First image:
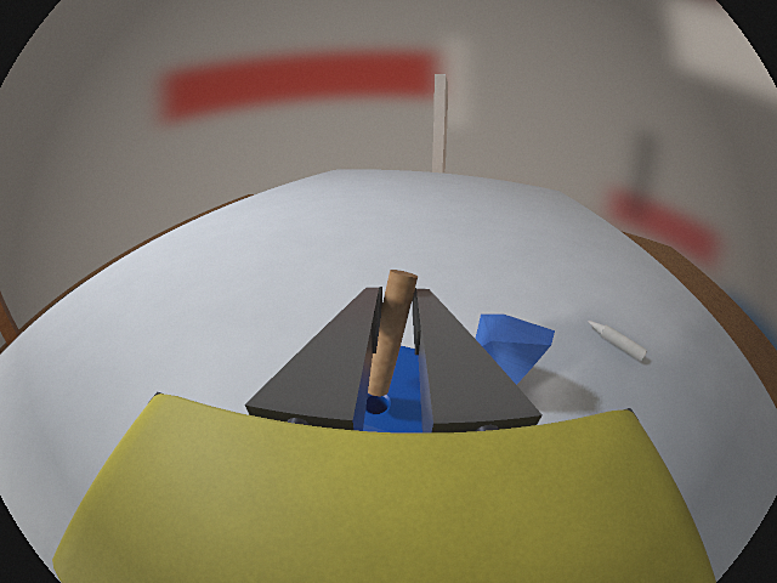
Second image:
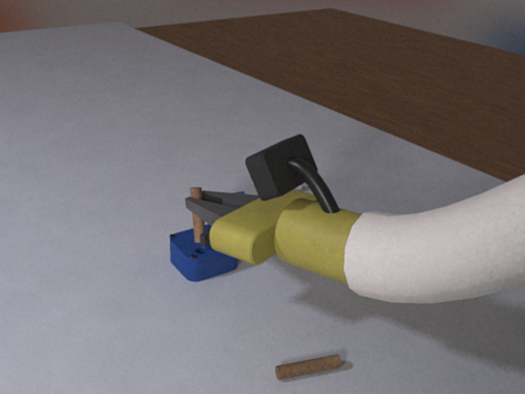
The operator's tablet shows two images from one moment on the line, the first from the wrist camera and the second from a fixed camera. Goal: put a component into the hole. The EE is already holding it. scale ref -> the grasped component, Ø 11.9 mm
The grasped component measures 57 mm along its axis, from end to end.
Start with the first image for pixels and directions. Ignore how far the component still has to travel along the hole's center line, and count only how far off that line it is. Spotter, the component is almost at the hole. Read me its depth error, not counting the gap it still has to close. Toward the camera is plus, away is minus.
-1.6 mm
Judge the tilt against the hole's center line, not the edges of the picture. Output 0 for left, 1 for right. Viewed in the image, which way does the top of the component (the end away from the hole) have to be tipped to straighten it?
0
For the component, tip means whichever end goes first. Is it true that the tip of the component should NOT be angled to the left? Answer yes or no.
yes
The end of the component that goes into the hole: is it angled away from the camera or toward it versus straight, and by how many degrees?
Toward the camera, 17°
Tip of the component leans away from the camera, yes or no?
No
